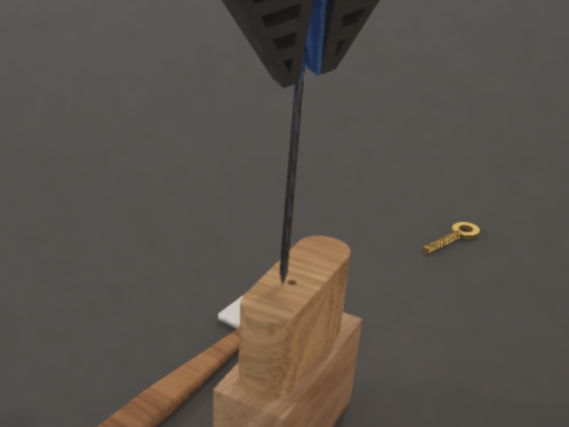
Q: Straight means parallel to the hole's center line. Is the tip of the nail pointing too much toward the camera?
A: Yes
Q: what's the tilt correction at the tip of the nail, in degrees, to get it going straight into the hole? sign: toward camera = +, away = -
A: -20.8°
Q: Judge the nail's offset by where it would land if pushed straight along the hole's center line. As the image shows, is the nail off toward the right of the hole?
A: No
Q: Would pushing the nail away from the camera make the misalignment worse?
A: No
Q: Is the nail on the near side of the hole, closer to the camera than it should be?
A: Yes
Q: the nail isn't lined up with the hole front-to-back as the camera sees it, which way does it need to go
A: back, away from the camera
